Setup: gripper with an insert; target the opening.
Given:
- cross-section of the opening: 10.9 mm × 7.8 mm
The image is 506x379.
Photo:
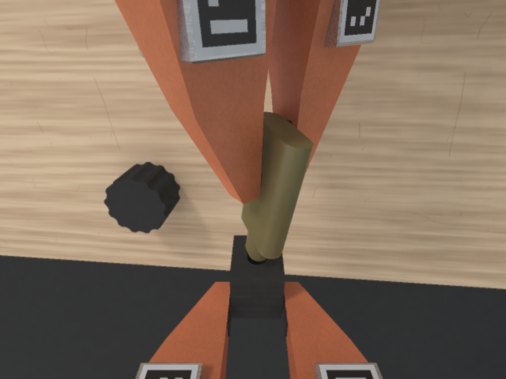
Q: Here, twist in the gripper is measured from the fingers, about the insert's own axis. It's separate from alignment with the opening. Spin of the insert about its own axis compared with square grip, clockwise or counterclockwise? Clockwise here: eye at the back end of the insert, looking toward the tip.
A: Clockwise

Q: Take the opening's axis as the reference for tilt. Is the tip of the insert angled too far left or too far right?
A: Too far left

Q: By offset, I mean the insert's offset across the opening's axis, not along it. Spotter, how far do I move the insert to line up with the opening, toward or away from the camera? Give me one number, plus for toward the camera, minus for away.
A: -3.7 mm

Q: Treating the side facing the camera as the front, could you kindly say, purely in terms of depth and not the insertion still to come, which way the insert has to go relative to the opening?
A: Toward the back

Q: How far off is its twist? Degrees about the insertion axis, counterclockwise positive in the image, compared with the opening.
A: +22

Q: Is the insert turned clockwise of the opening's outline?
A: No.

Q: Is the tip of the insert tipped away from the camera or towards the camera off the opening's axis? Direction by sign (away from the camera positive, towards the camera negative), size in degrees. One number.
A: 3

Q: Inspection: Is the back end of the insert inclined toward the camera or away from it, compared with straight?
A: The back end is inclined 3° toward the camera.
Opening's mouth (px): (257, 254)
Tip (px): (256, 250)
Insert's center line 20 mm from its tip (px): (265, 208)
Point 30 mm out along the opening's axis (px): (257, 189)
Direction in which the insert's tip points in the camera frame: [-0.14, 0.82, 0.56]

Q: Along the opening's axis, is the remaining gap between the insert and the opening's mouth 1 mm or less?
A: No
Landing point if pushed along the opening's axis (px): (256, 261)
